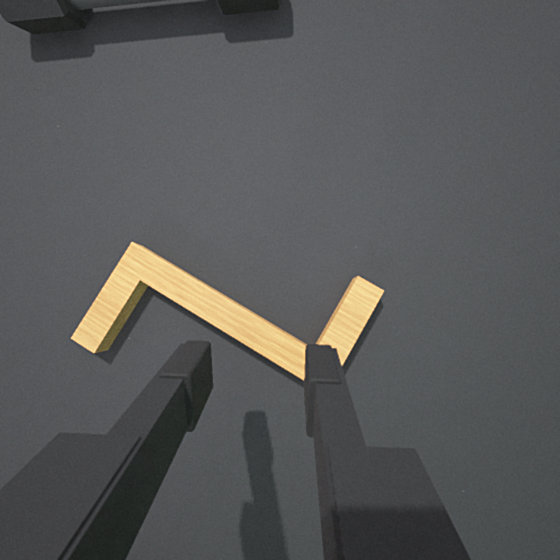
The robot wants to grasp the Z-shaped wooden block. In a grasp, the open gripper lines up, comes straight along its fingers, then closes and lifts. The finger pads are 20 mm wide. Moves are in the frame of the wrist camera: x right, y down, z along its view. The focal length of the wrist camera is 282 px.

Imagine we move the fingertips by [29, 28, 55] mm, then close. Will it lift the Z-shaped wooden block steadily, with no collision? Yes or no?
No

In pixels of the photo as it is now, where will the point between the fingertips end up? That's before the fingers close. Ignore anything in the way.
[312, 384]
